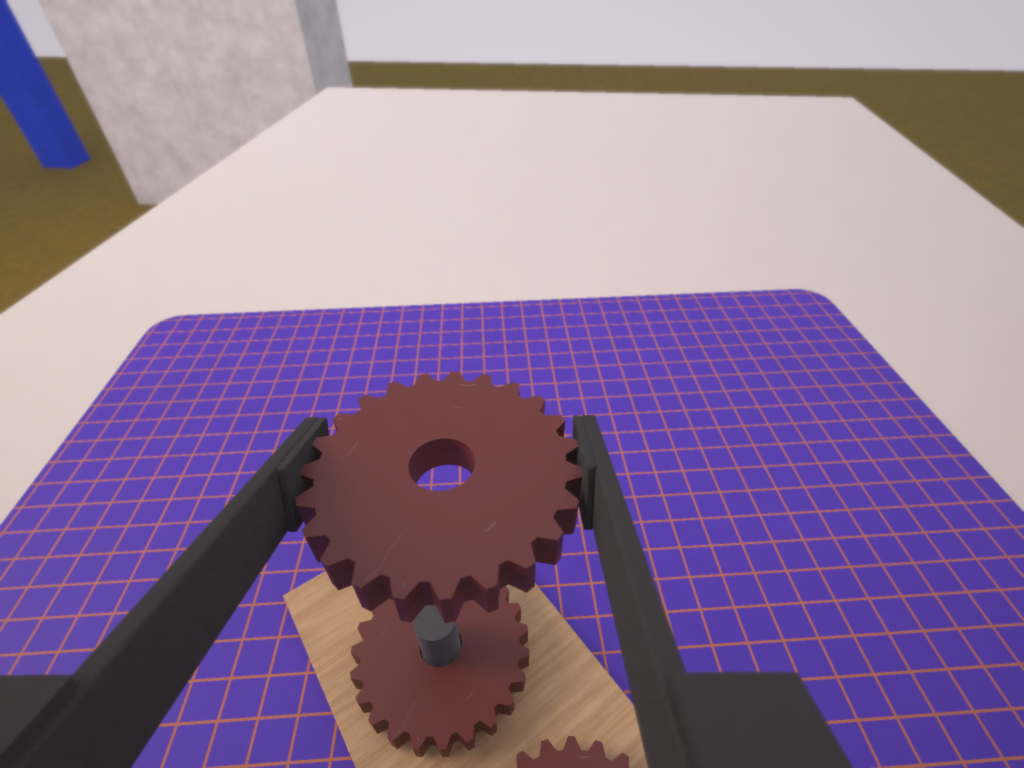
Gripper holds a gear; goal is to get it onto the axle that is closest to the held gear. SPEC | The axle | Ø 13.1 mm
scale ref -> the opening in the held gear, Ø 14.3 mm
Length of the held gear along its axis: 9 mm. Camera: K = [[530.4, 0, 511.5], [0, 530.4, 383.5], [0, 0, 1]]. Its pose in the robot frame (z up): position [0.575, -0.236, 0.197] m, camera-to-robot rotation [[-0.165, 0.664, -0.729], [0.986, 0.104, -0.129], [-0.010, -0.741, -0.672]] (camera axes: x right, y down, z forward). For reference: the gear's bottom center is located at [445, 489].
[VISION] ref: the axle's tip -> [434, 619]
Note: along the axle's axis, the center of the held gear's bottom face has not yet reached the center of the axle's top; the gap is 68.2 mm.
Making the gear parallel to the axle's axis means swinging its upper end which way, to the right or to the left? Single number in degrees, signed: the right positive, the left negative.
0

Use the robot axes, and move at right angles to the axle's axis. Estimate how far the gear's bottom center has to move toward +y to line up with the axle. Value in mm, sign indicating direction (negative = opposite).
-10

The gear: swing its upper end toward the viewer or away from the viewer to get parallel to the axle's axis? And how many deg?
0°

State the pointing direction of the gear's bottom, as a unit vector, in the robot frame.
[0.00, 0.00, -1.00]

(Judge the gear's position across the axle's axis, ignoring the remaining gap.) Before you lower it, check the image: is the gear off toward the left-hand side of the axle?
No

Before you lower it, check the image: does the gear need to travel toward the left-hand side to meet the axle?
Yes

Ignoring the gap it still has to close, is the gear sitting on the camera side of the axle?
Yes

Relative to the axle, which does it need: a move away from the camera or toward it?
away

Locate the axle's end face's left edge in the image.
[413, 625]

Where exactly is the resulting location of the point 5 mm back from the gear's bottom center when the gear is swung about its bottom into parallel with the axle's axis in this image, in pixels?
[443, 475]

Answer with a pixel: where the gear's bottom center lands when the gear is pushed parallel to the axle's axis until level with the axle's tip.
[466, 622]

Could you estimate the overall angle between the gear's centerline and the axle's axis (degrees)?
0
